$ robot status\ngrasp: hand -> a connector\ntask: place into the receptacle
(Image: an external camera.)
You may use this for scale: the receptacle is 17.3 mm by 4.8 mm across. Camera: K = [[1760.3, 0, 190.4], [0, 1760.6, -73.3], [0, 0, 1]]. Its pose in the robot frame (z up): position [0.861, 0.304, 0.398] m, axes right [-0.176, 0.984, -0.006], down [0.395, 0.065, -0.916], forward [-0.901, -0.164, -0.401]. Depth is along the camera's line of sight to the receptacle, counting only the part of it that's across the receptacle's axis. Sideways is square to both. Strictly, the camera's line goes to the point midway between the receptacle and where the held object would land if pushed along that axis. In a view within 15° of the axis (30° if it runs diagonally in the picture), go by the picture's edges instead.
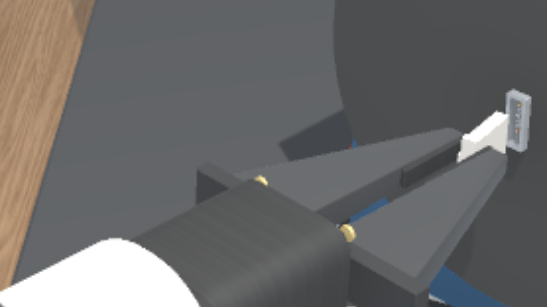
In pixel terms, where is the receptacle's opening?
x=514, y=122
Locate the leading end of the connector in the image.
x=501, y=135
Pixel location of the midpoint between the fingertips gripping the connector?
x=479, y=148
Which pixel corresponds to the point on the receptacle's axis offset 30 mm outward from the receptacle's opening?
x=458, y=155
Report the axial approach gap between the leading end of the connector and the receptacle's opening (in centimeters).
0.69
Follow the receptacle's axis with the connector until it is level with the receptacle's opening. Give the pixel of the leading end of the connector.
x=513, y=127
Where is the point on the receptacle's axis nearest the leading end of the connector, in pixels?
x=501, y=129
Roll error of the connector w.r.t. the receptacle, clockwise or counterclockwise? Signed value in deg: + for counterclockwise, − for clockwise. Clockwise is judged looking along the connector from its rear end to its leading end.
-2
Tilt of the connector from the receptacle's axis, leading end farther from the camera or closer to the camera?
farther
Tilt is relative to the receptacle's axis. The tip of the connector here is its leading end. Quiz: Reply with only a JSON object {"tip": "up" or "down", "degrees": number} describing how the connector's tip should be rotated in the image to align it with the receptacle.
{"tip": "down", "degrees": 6}
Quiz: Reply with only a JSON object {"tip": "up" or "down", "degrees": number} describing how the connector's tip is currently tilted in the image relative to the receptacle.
{"tip": "up", "degrees": 6}
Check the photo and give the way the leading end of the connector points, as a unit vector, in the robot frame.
[-0.89, 0.46, 0.01]
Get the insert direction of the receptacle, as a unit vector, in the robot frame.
[-0.81, 0.59, 0.00]
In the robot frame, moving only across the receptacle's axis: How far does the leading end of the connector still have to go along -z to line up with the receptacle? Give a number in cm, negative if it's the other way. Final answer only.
-0.21
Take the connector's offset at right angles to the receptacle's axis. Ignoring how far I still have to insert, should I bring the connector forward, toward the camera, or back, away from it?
I should bring it forward.
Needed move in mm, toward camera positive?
1.6 mm
